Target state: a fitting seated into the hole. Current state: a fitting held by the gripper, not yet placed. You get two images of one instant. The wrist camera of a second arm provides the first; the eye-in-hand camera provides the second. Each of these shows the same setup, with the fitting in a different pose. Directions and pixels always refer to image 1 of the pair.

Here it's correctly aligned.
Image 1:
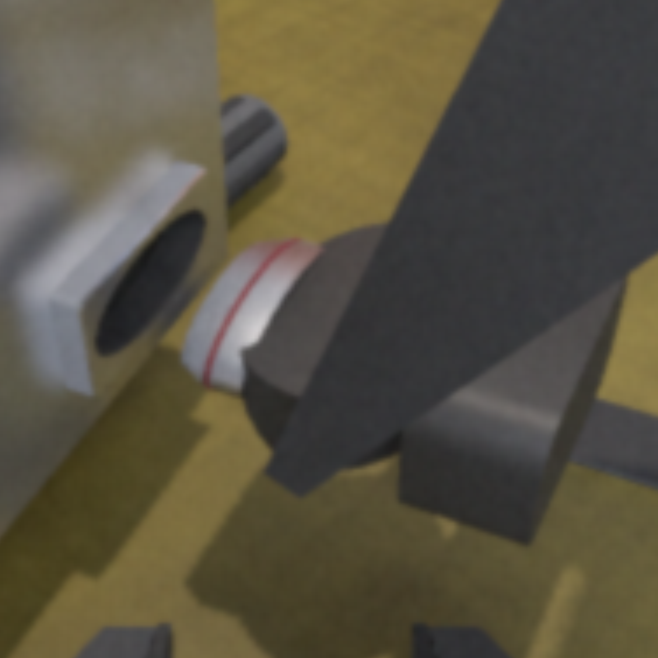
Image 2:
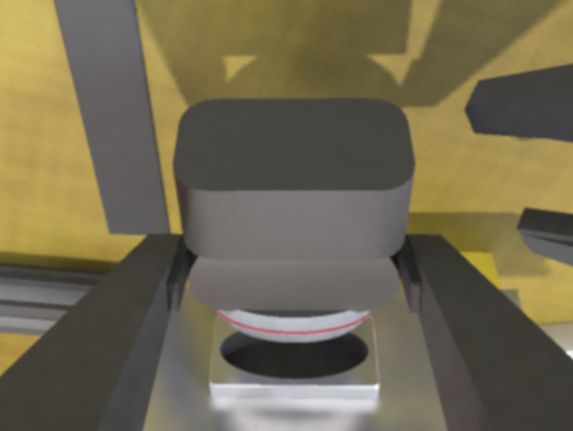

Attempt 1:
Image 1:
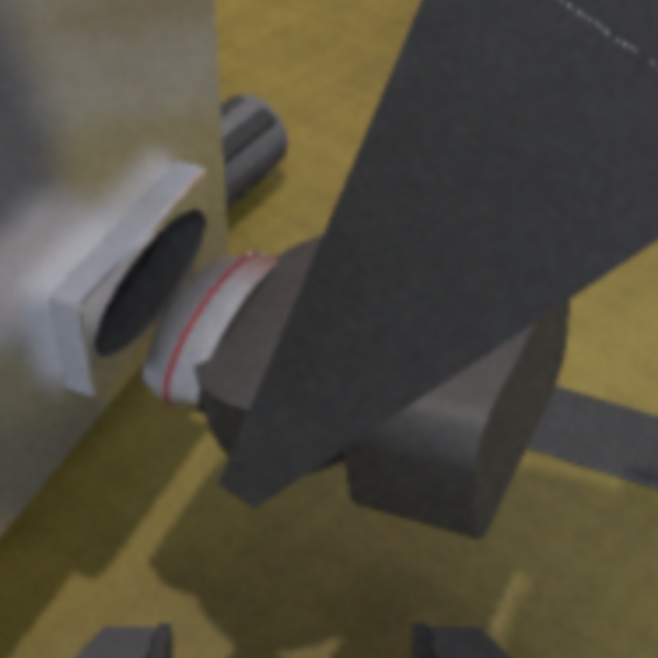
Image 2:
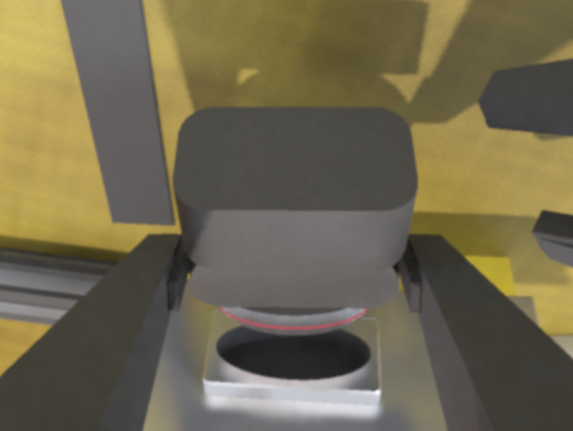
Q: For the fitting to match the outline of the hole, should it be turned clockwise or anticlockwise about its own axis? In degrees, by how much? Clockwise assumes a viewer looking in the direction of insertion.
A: 3.0 degrees clockwise

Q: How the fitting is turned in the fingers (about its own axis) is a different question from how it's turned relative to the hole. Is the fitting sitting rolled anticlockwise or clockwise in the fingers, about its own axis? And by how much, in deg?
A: 0.0 degrees

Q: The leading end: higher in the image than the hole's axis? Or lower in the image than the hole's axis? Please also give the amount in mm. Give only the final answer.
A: 3.9 mm lower

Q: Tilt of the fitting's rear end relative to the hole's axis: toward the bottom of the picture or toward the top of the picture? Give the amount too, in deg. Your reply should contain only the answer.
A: 3.4 degrees up

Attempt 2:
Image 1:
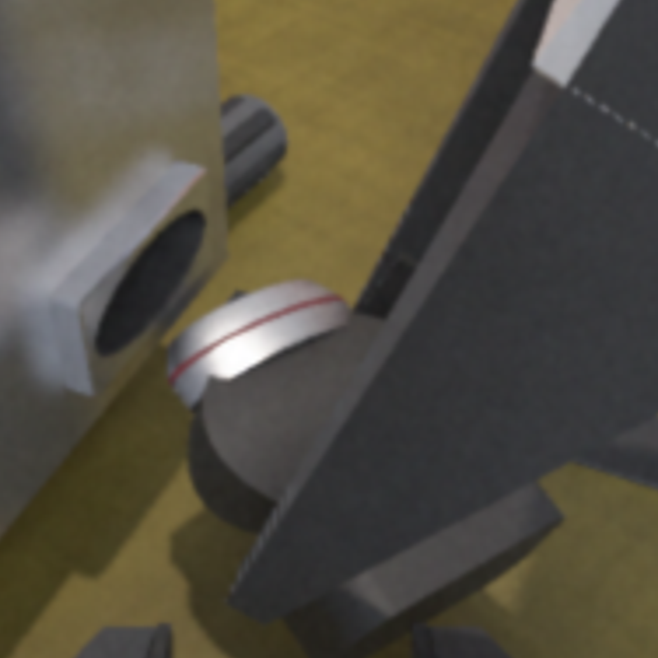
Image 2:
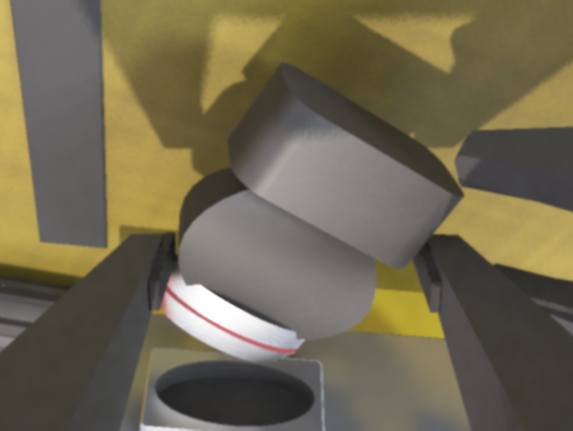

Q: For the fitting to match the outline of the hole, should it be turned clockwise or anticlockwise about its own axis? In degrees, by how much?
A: 0.0 degrees

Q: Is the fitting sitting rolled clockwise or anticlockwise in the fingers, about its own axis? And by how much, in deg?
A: 9.1 degrees anticlockwise

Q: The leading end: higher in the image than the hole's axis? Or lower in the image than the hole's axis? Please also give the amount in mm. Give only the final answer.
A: 1.3 mm lower

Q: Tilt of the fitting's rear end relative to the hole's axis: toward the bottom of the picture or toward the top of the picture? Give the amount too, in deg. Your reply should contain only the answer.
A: 34.0 degrees down

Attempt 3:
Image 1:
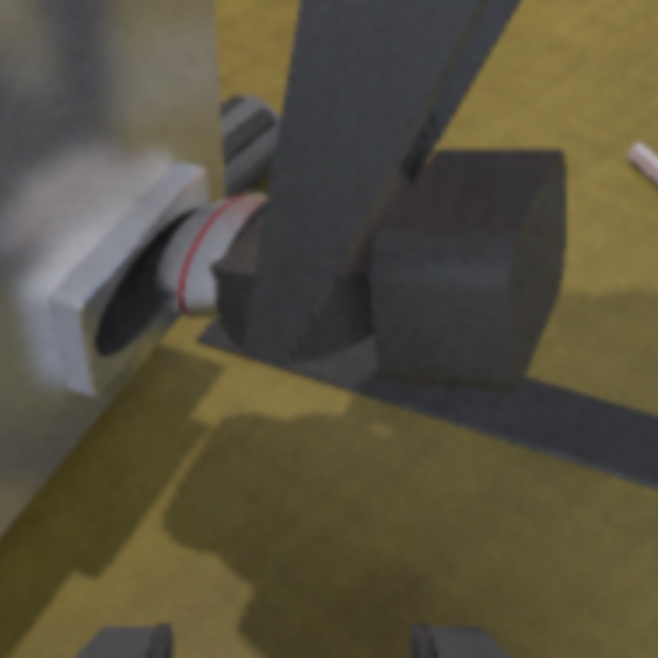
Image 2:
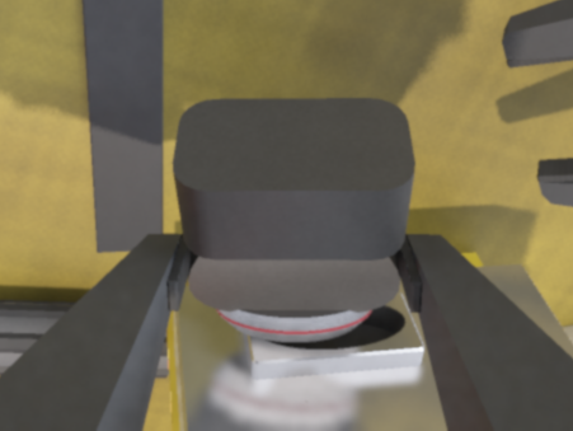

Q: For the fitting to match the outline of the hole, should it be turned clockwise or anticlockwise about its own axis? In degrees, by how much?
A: 10.0 degrees anticlockwise

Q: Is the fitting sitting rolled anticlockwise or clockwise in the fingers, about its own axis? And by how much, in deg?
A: 0.0 degrees

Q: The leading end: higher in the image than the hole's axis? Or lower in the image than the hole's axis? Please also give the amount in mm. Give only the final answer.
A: 5.3 mm higher

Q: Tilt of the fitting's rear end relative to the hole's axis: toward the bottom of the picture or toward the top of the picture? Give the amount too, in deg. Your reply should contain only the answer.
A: 12.1 degrees up

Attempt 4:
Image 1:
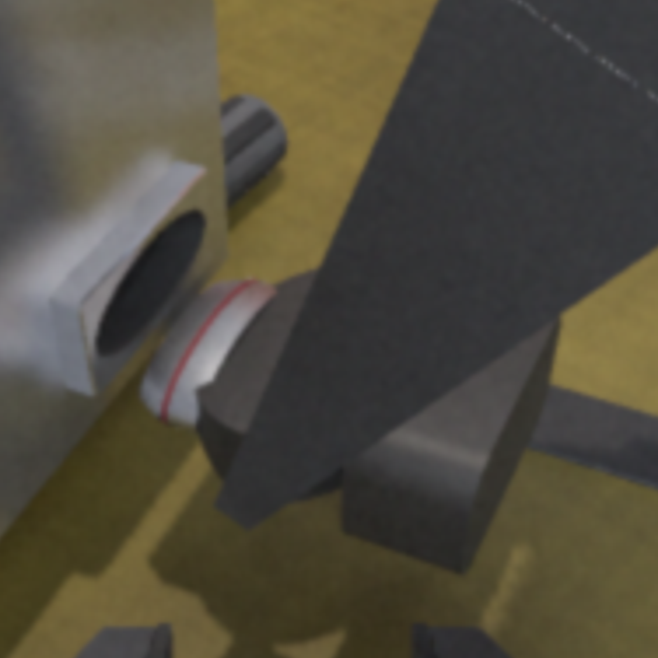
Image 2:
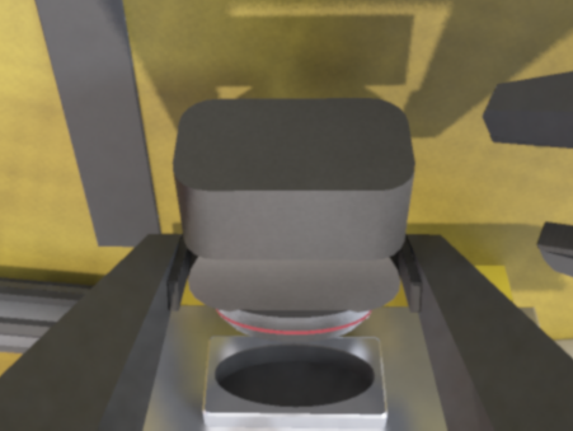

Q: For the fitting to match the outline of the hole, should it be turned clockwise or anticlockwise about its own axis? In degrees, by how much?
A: 0.0 degrees

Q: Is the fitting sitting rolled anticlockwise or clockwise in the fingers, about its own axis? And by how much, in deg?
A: 0.0 degrees

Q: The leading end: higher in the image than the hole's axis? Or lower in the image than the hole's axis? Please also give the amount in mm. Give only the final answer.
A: 6.8 mm lower

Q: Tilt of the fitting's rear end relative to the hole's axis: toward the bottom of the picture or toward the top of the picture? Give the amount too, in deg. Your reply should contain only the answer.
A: 0.0 degrees
